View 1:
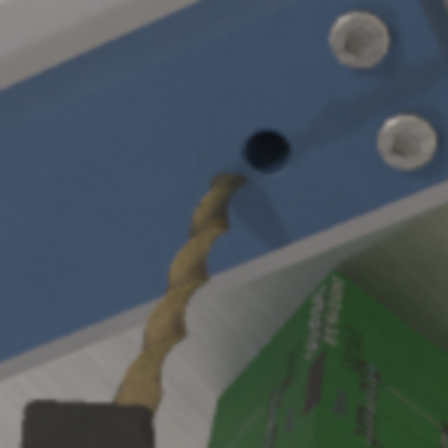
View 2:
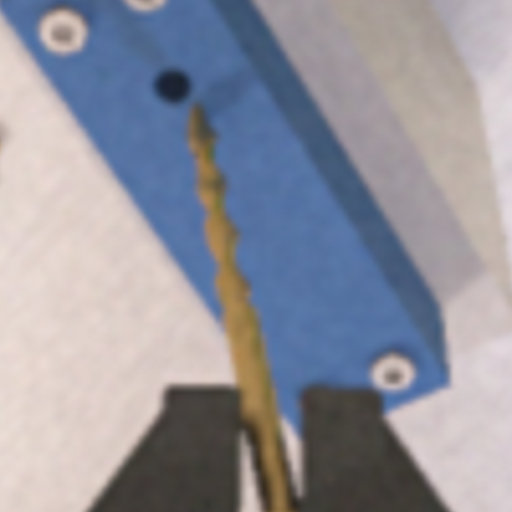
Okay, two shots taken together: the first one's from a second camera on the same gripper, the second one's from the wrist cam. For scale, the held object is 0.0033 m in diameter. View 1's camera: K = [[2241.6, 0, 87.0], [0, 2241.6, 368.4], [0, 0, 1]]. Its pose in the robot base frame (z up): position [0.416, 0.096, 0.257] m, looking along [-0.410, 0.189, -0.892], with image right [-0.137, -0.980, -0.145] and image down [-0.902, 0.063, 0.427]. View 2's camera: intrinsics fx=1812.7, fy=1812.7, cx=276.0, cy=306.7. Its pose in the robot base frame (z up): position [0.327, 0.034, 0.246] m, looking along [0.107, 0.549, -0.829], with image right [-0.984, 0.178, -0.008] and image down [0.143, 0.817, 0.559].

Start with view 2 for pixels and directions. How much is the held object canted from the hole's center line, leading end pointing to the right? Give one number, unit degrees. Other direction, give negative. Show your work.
Leading end at x=198, y=115
50 mm back along its center line: x=269, y=455
If it were straight, that would be at x=171, y=410
The difference has a component of 103.2 px to the right
At about 12.33 px/mm, that's 103.2 / 12.33 = 8.4 mm
Its rear end leans asin(8.4 / 50) = 10° that way, so its leading end points to the left
Answer: -10
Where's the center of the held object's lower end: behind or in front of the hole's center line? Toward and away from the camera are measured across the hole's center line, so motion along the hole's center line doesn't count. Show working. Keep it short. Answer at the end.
View 2: leading end at x=198, y=115, hole at x=173, y=87
View 1: leading end at x=229, y=180, hole at x=267, y=153
Let g be the gap along the axis, d the offset away from view 2's camera, and s the offset to the right in view 2
s ≈ 2.9 mm
In view 2 it looks 2.5 mm out along the axis: 0.46 g + 0.89 d - 0.02 s = 2.5
In view 1 it looks -2.7 mm across the axis (right is positive): -1.0 d = -2.7
Solving: g = 0.3 mm, d = 2.7 mm
Answer: Behind
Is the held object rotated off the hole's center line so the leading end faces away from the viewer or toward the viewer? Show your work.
Leading end at x=198, y=115
50 mm back along its center line: x=269, y=455
If it were straight, that would be at x=171, y=410
The difference has a component of 41.6 px away from the viewer
At about 9.75 px/mm, that's 41.6 / 9.75 = 4.3 mm
Its rear end leans asin(4.3 / 50) = 5° that way, so its leading end points toward the viewer
Answer: Toward
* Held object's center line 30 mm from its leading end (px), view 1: x=146, y=377
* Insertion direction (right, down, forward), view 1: [0.14, -0.43, 0.89]
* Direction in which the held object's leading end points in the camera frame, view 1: [0.25, -0.55, 0.80]
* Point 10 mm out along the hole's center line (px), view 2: x=167, y=134
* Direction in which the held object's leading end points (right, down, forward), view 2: [-0.15, -0.64, 0.76]
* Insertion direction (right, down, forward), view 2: [0.01, -0.56, 0.83]
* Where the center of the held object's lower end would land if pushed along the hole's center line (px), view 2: x=199, y=114
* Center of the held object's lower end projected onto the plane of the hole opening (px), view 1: x=229, y=179
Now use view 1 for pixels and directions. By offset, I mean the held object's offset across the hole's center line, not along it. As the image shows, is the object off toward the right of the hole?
No
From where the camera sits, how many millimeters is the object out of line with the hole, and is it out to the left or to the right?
2.6 mm, to the left
